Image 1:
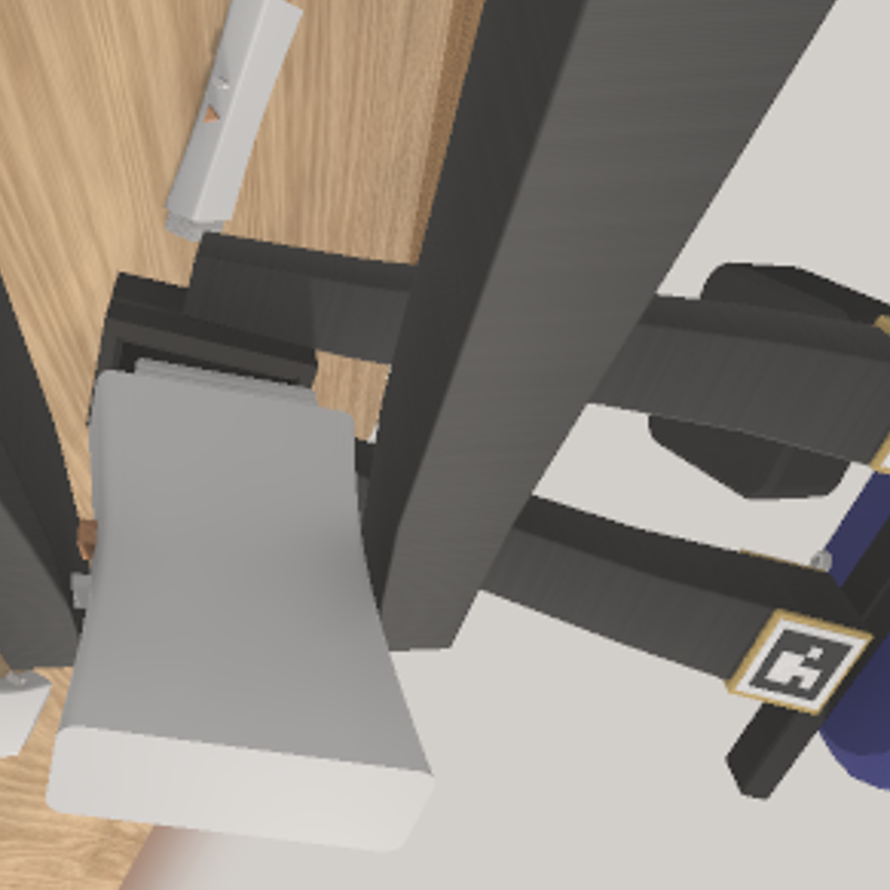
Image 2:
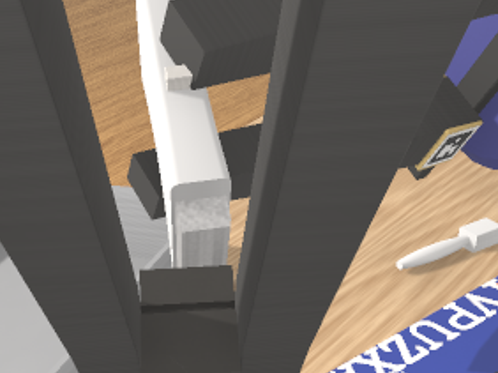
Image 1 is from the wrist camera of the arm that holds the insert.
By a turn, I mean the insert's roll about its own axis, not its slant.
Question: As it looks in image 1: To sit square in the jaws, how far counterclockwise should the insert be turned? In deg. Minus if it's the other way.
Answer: 15
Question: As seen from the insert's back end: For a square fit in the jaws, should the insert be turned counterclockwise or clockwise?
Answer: Counterclockwise
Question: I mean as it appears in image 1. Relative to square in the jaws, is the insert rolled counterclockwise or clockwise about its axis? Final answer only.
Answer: Clockwise
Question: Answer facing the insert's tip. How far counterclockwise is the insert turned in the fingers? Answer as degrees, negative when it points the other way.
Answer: 15
